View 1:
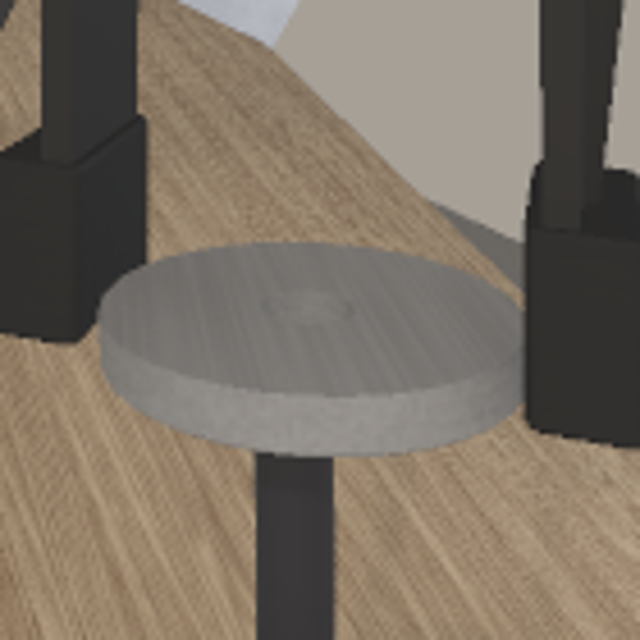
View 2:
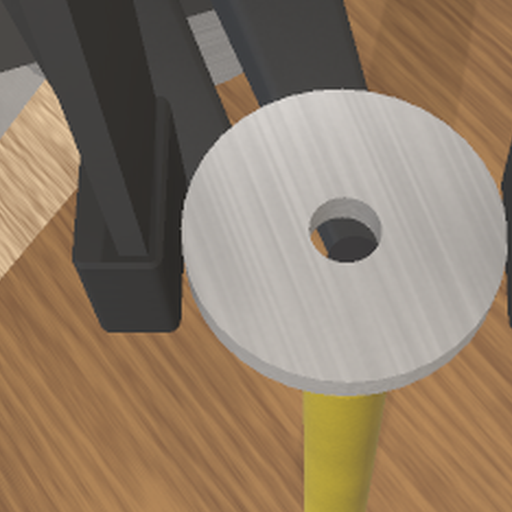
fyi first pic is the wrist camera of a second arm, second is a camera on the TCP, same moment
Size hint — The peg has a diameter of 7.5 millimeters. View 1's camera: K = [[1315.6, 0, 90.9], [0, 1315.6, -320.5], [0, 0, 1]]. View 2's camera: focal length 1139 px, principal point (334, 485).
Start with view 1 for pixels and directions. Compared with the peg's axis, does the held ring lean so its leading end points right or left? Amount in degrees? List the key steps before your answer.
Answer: Leading end at (309, 359)
10 mm back along its center line: (306, 250)
If it were straight, that would be at (308, 251)
The difference has a component of 2.2 px left
At about 10.52 px/mm, that's 2.2 / 10.52 = 0.2 mm
Its tail end leans asin(0.2 / 10) = 1° that way, so its leading end points right
Final answer: 1 degree right
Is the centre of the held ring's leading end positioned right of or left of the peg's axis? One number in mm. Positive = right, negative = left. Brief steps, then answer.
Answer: Leading end at (309, 359), peg at (293, 395)
Gap along the axis ≈ 3.5 mm
Pushed straight on, it lands at (310, 397)
Its miss has a component of 17.2 px right
Scale that way ≈ 10.61 px/mm
Offset = 17.2 / 10.61 = 1.6 mm
Final answer: +1.6
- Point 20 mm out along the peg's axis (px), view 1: (290, 180)
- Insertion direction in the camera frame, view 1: [0.00, 1.00, -0.09]
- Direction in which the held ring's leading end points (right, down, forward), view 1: [0.02, 0.99, -0.11]
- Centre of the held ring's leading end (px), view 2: (343, 248)
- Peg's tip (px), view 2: (355, 261)
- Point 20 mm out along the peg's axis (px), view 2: (362, 175)
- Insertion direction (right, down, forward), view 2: [-0.02, 0.30, 0.95]
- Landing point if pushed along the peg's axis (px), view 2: (342, 262)
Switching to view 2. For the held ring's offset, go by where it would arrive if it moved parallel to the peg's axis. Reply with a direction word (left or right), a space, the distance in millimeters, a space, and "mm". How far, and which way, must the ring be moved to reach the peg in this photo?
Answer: right 1.6 mm
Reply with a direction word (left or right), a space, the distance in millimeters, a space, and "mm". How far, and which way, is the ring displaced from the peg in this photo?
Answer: left 1.6 mm
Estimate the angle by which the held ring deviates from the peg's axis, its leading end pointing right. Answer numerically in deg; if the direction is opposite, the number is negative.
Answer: -1
